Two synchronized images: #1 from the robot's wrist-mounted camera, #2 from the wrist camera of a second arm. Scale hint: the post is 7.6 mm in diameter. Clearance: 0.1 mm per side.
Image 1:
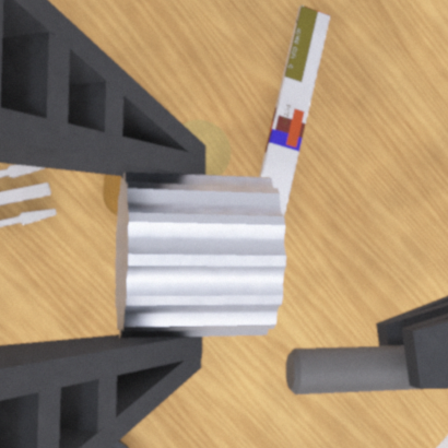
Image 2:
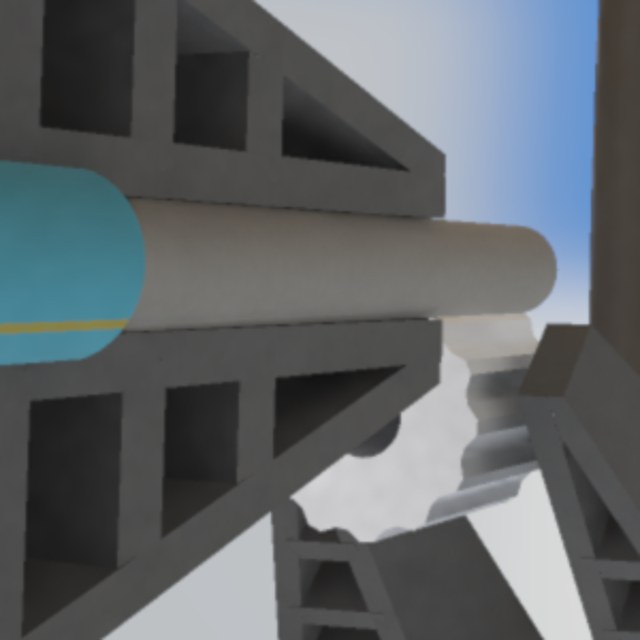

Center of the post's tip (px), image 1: x=290, y=371
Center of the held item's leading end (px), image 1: x=265, y=255
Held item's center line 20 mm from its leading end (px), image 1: x=127, y=254
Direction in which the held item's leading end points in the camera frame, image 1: [0.94, 0.03, 0.33]
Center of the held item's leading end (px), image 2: x=363, y=415
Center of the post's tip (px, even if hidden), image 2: x=520, y=269
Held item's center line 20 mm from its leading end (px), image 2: x=457, y=401
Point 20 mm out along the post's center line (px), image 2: x=603, y=270
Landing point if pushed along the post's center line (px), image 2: x=320, y=422
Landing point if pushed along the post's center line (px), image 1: x=315, y=256
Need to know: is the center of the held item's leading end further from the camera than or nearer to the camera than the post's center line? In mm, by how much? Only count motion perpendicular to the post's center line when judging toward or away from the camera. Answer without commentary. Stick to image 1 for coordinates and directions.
Nearer, 15.2 mm
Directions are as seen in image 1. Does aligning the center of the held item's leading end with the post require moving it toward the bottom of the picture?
Yes
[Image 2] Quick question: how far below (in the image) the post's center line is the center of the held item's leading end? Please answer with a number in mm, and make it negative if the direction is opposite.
11.9
